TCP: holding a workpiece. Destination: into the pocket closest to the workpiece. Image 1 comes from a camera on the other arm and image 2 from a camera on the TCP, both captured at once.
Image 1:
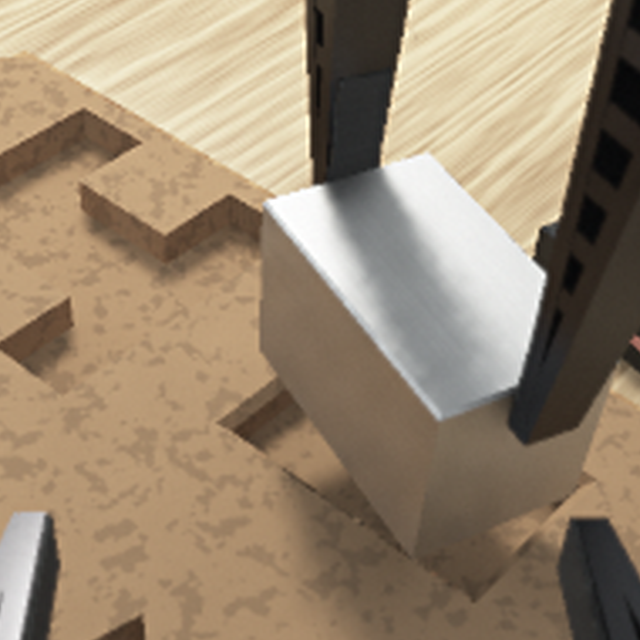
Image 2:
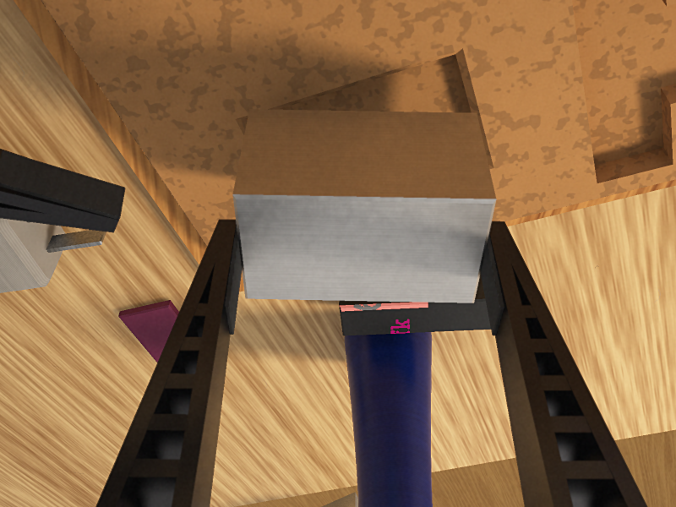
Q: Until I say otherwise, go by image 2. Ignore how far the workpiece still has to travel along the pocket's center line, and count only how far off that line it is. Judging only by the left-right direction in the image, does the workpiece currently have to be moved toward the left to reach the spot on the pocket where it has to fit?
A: No
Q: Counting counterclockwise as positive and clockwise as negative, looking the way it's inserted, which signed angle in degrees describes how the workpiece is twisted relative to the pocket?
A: -21°
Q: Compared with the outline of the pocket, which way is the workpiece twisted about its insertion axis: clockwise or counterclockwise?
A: It's twisted clockwise.
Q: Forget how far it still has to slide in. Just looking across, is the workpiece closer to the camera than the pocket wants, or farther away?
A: closer
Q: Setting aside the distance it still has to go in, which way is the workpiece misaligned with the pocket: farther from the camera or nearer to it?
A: Nearer
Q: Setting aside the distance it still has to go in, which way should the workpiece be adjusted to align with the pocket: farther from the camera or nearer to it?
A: Farther
